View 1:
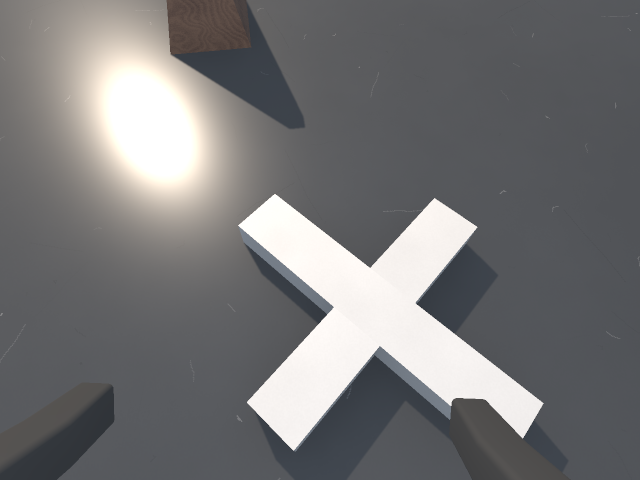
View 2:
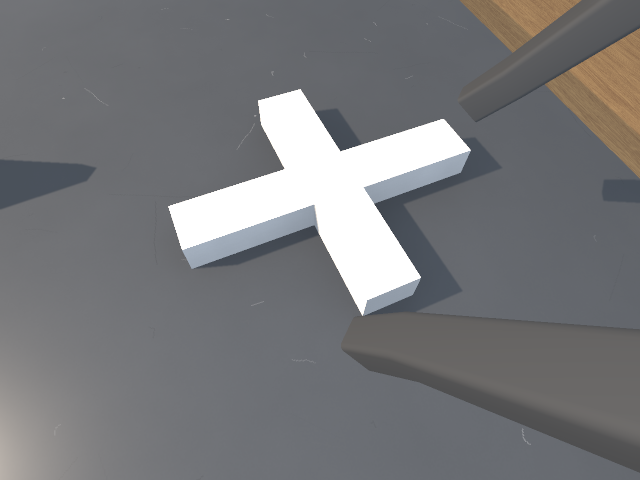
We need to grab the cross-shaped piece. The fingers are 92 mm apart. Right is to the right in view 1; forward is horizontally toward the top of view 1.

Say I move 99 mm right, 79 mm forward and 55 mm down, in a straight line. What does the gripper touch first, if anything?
The cross-shaped piece

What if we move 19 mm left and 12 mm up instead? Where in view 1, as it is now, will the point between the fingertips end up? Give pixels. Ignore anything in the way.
(201, 406)

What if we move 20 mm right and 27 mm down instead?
(347, 419)

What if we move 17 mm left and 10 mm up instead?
(211, 407)

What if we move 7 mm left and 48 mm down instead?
(272, 424)
